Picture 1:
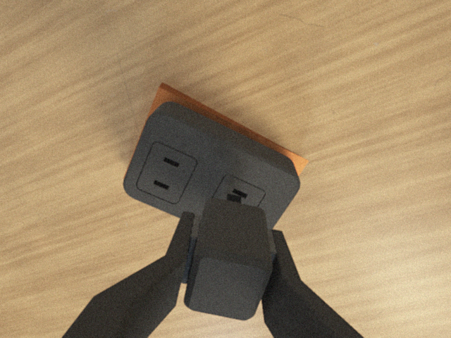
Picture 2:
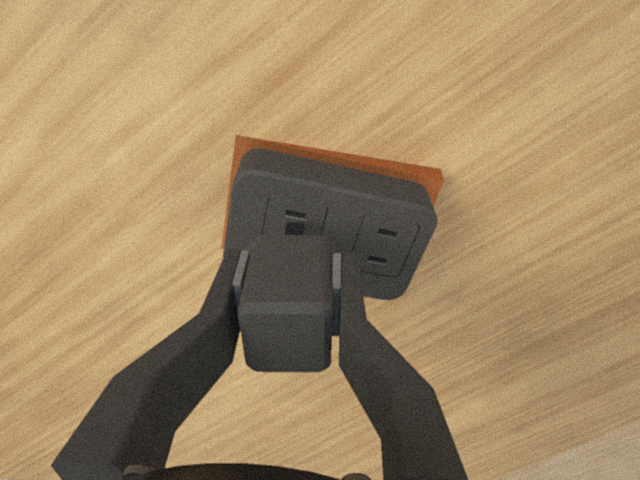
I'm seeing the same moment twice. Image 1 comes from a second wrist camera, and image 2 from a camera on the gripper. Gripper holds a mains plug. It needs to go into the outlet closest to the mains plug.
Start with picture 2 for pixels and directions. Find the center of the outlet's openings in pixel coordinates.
[292, 229]
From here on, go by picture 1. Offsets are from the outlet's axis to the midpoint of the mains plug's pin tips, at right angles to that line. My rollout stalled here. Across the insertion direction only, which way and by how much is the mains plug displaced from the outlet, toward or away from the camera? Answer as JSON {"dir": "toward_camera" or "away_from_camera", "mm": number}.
{"dir": "toward_camera", "mm": 1.0}
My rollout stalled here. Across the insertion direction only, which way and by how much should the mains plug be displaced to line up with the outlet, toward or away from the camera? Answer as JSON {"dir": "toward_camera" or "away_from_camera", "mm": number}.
{"dir": "away_from_camera", "mm": 1.0}
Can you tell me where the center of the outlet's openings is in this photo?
[233, 204]
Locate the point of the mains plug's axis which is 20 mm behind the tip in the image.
[229, 234]
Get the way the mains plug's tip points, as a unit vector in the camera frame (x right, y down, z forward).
[0.04, -0.43, 0.90]
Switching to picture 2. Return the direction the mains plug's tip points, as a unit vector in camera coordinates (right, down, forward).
[0.00, -0.59, 0.81]
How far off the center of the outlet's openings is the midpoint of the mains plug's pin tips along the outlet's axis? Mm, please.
4.6 mm
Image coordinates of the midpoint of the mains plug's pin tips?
[295, 238]
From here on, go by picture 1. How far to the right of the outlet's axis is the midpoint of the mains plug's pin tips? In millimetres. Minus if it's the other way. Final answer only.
-1.3
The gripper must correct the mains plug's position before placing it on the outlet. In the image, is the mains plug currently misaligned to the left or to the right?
To the left
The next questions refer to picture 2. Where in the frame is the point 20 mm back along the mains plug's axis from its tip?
[292, 274]
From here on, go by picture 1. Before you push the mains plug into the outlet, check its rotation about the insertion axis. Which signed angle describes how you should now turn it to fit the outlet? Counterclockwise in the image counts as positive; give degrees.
-12.9°
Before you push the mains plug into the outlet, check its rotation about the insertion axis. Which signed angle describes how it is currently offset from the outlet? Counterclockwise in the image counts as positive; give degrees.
+12.9°
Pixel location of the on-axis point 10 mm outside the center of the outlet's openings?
[233, 216]
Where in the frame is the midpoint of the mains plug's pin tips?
[230, 207]
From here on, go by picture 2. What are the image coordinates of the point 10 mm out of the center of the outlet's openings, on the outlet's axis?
[290, 245]
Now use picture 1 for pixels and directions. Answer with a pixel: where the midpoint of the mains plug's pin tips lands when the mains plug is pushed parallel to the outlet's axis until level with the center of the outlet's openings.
[231, 202]
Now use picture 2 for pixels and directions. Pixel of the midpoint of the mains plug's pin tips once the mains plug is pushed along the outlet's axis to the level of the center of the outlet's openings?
[296, 231]
